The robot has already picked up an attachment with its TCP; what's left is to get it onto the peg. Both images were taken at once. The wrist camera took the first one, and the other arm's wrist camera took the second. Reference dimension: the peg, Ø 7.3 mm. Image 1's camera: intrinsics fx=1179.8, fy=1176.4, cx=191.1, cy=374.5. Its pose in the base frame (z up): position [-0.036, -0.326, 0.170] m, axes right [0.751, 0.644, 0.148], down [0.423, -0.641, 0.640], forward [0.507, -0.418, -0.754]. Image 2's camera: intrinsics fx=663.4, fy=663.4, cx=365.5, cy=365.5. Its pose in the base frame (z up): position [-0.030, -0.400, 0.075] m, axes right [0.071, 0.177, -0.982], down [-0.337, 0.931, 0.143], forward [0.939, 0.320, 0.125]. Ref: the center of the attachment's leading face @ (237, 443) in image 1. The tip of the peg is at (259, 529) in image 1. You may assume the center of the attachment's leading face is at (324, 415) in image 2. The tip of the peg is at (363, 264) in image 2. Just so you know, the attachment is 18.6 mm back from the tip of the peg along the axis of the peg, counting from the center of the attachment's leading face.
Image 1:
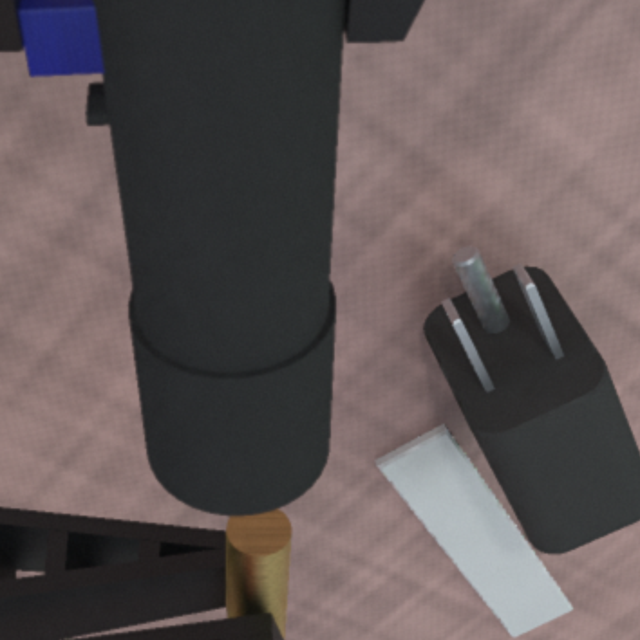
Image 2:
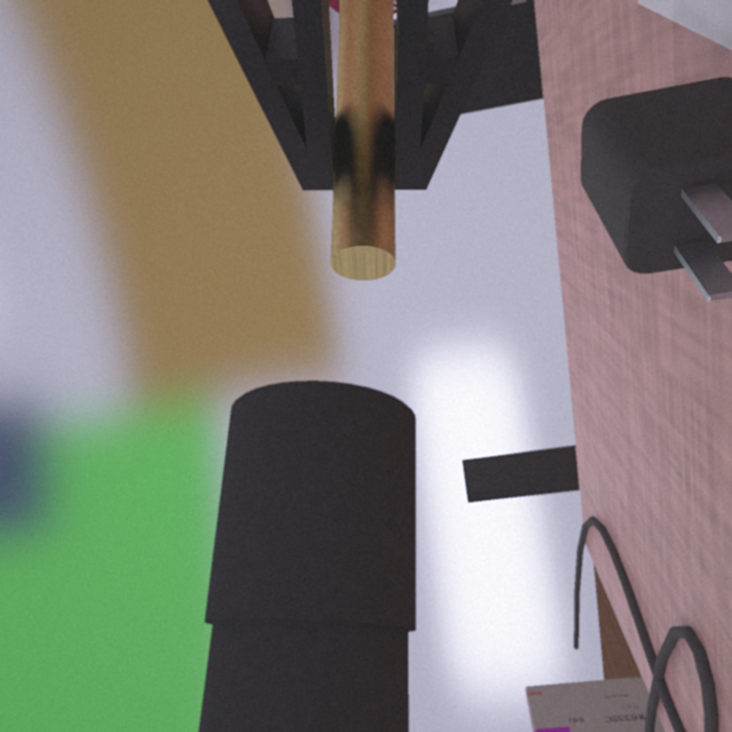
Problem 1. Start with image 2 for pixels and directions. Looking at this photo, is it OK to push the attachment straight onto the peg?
No. Move the attachment 3.7 mm to the right and 2.3 mm further from the camera. Then push it straight on.
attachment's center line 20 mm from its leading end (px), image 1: (231, 294)
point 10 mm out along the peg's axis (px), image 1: (260, 471)
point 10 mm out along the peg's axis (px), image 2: (362, 345)
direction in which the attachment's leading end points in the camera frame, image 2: [0.03, -0.91, 0.42]
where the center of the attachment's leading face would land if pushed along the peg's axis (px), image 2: (330, 251)
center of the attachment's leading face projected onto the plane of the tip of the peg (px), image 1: (236, 555)
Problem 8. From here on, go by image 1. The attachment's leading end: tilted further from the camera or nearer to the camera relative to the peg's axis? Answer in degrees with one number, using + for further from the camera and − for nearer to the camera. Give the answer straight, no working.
1
